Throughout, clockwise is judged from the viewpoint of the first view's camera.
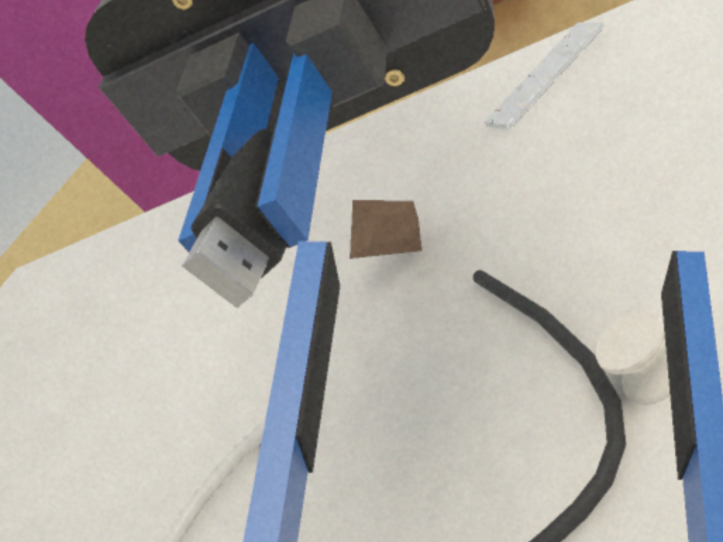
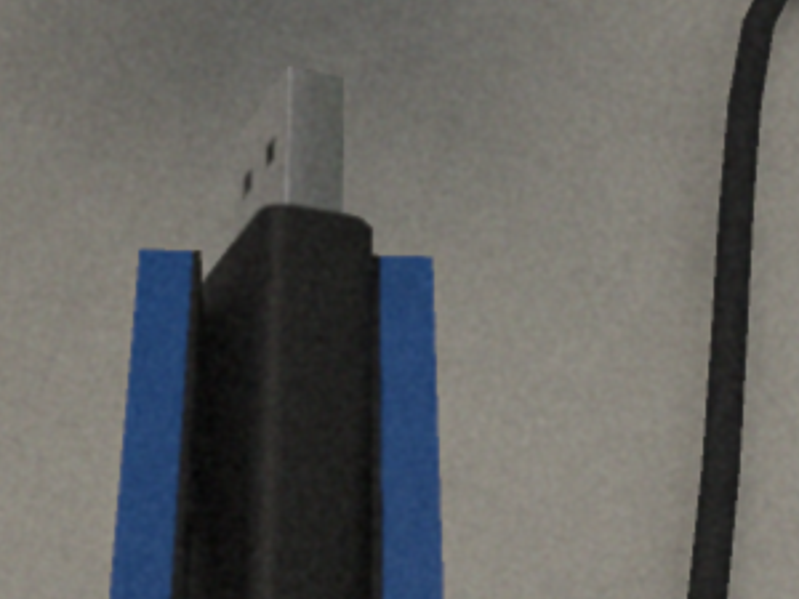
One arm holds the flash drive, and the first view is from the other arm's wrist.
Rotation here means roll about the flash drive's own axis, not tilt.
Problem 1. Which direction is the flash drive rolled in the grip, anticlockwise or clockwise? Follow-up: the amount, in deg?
Anticlockwise, 19°
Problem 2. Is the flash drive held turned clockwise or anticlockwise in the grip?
Anticlockwise
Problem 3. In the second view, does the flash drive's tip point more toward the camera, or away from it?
Away
